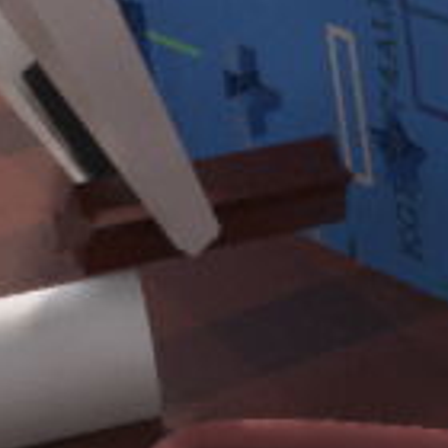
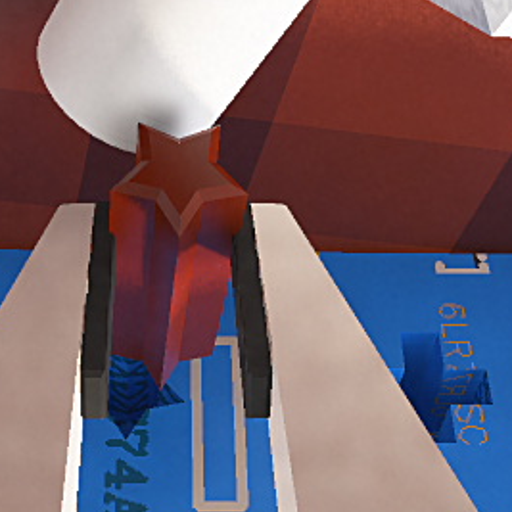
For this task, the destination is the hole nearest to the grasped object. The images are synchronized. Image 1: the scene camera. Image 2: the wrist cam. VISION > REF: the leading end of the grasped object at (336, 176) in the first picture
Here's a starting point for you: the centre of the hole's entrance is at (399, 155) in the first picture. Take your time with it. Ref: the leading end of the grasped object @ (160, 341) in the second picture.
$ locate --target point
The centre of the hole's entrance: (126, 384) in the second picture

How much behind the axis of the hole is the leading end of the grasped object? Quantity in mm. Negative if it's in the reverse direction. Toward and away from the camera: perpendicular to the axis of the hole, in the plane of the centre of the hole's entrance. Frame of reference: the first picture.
5

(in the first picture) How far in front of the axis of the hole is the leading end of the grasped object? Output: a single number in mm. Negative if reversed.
-5
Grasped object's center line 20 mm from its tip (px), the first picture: (222, 200)
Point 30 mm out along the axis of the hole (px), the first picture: (235, 223)
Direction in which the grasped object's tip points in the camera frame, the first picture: [0.75, -0.07, 0.65]
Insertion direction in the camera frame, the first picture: [0.73, -0.24, 0.64]
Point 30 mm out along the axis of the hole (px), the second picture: (125, 256)
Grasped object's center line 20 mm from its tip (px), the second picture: (167, 277)
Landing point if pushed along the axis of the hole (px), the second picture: (159, 376)
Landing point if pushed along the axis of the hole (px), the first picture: (384, 157)
